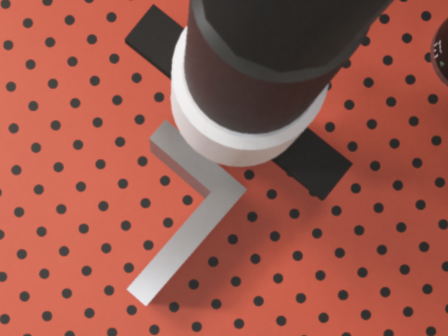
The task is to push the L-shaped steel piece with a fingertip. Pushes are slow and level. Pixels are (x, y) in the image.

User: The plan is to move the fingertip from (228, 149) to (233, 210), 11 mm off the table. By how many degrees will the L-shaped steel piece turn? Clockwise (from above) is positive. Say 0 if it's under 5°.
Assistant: 15
